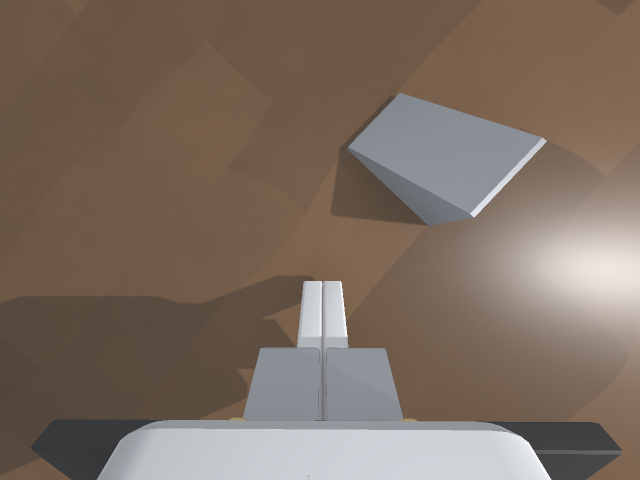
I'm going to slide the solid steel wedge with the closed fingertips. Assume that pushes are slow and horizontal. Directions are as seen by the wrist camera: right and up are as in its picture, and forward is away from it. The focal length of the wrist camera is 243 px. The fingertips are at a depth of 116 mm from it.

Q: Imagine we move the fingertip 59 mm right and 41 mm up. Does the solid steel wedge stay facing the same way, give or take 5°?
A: No.

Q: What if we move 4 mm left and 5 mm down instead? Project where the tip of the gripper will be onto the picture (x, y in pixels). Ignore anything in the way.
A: [314, 297]

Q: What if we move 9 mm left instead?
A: [303, 287]

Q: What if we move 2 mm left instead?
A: [318, 287]

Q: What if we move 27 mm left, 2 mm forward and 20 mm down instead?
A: [266, 328]

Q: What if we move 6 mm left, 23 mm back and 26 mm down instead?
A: [306, 368]
